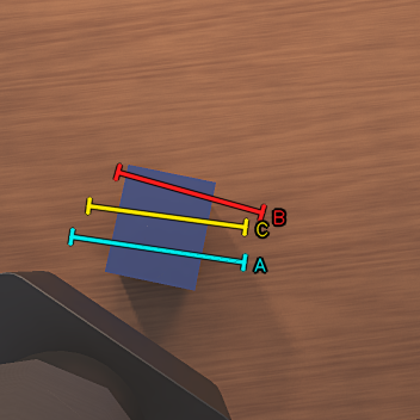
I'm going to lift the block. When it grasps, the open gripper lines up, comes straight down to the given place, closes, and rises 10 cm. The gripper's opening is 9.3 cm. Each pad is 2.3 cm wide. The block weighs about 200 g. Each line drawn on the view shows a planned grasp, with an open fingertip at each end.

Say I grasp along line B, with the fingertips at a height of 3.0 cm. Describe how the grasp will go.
It's held firmly, and lifts cleanly.
